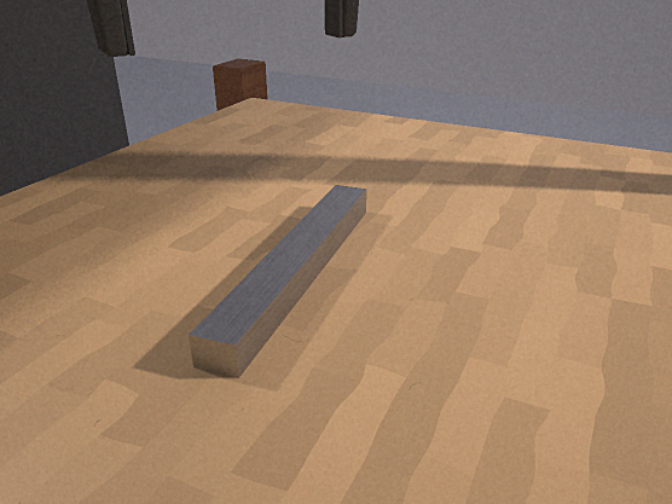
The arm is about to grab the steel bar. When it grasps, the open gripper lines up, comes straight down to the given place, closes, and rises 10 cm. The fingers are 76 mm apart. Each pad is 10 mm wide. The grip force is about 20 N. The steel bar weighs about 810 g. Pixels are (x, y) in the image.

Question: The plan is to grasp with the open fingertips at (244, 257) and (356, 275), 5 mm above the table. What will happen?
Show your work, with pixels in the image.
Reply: Way in: clear.
The fingers overlap it by 15 mm from their tips.
Width at the pads: 24 mm
Once gripped, the pads press on it head-on.
Weight: about 810 g
Center of mass: (298, 259), 1 mm horizontally from the middle of where it's gripped
The pads can hold that.
Answer: It's held firmly, and lifts cleanly.
